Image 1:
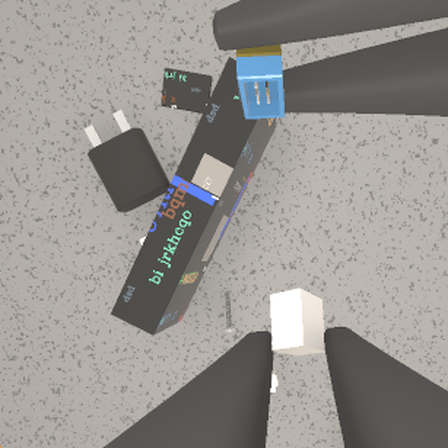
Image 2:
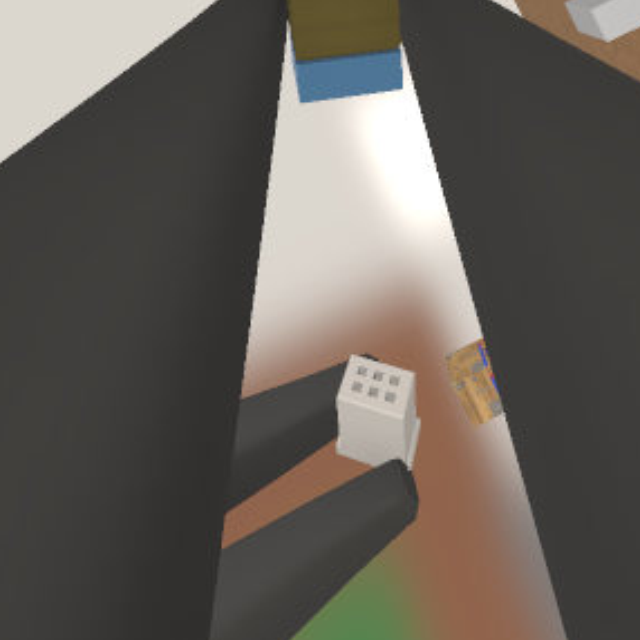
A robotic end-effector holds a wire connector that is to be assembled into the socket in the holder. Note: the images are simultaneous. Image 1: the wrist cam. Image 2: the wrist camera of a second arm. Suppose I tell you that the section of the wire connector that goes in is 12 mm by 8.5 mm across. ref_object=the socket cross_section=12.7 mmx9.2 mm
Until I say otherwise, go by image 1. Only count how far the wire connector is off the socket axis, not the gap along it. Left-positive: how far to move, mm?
6.6 mm
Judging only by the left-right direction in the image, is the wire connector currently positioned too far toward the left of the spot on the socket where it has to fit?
No
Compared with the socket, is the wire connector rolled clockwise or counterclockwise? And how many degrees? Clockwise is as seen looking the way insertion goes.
counterclockwise, 28 degrees
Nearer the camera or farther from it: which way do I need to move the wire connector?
Nearer the camera.
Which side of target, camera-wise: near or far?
Far.
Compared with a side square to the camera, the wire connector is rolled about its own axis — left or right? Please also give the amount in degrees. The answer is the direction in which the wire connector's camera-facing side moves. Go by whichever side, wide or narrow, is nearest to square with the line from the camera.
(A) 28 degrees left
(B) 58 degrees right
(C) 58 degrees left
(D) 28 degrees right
A
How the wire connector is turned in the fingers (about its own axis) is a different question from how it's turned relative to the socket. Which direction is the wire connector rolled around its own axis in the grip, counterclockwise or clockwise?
counterclockwise
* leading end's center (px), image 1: [296, 296]
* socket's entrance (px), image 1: [262, 99]
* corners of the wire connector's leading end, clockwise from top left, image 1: [270, 294], [300, 287], [322, 298], [294, 304]
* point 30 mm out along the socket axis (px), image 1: [266, 195]
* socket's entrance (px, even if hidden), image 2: [345, 77]
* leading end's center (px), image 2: [376, 383]
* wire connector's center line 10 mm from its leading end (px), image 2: [378, 423]
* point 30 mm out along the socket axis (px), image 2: [354, 230]
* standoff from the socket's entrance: 58.2 mm
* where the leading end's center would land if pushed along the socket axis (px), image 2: [360, 98]
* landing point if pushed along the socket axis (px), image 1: [285, 101]
